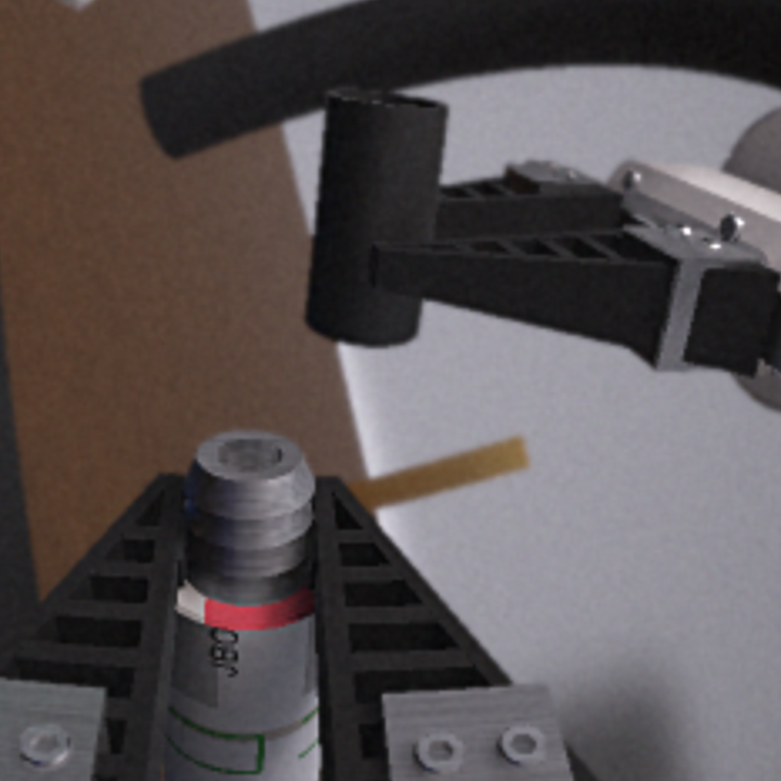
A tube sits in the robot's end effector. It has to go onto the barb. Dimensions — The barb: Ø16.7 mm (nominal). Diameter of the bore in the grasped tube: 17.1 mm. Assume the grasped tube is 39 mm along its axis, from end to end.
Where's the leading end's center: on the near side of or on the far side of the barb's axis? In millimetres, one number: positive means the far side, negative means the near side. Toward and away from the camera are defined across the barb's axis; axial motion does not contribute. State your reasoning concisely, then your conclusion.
Leading end at x=361, y=325, barb at x=249, y=454
Gap along the axis ≈ 0.8 mm
Pushed straight on, it lands at x=361, y=330
Its miss has a component of 126.2 px to the far side
Scale that way ≈ 2.82 px/mm
Offset = 126.2 / 2.82 = 44.8 mm
Answer: +44.8
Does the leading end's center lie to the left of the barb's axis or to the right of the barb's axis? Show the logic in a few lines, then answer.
Leading end at x=361, y=325, barb at x=249, y=454
Gap along the axis ≈ 0.8 mm
Pushed straight on, it lands at x=361, y=330
Its miss has a component of 103.6 px right
Scale that way ≈ 6.8 px/mm
Offset = 103.6 / 6.8 = 15.2 mm
Answer: Right
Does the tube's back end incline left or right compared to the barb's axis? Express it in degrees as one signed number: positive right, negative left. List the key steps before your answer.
Leading end at x=361, y=325
30 mm back along its center line: x=382, y=152
If it were straight, that would be at x=369, y=151
The difference has a component of 12.6 px right
At about 6.15 px/mm, that's 12.6 / 6.15 = 2.0 mm
Its back end leans asin(2.0 / 30) = 4° that way, so its leading end points left
Answer: +4
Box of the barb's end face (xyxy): [196, 430, 301, 481]
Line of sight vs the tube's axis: 69 degrees
